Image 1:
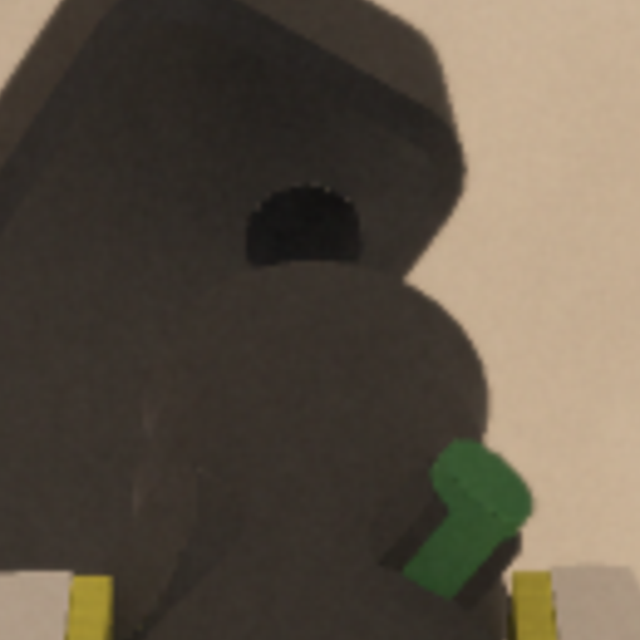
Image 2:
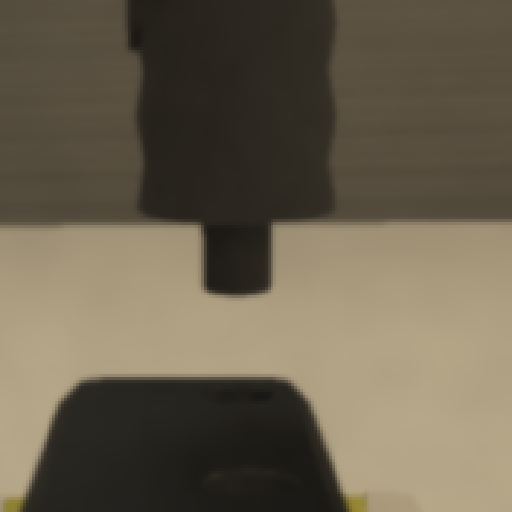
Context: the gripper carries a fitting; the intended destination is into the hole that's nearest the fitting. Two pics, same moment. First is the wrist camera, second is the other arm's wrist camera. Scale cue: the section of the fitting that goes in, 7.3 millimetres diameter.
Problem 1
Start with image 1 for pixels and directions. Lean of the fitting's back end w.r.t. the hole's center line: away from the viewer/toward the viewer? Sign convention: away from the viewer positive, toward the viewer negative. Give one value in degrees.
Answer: 4

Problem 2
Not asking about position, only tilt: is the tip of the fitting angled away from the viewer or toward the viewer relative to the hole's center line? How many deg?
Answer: Toward, 4°

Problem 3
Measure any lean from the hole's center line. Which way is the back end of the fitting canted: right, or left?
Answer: It's canted left.

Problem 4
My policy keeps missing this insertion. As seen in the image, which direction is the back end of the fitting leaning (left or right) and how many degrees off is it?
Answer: Left, 4 degrees

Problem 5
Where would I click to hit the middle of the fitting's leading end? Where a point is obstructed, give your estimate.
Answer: (315, 324)

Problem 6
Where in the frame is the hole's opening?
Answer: (304, 239)

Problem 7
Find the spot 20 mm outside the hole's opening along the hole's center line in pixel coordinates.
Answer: (324, 398)

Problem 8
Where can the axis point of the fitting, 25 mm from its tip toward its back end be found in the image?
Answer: (316, 583)

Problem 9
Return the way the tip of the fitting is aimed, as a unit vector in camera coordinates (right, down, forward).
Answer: [0.02, -0.47, 0.88]

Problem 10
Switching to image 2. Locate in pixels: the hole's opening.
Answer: (237, 394)

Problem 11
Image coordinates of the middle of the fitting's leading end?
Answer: (236, 288)

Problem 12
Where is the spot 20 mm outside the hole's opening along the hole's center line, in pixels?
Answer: (236, 204)

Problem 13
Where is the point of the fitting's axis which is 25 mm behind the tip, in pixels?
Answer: (235, 48)

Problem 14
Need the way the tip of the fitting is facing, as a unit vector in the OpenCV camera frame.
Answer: [0.01, 0.98, 0.18]

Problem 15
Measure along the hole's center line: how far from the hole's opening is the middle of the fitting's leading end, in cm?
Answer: 1.1 cm

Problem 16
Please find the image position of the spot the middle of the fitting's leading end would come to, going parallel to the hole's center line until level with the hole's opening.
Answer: (237, 394)

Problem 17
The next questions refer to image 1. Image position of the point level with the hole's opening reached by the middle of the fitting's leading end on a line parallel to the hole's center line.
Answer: (304, 239)

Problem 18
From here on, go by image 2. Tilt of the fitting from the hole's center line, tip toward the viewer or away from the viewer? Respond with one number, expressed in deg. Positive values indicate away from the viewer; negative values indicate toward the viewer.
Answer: 6

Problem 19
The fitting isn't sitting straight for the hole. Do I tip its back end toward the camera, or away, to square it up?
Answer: Away
